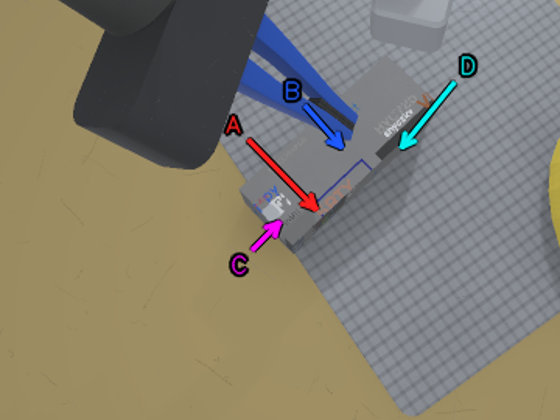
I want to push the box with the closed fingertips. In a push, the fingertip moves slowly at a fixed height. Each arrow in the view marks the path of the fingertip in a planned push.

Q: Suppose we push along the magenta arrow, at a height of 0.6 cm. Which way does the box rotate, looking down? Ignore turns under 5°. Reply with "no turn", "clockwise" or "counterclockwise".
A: no turn
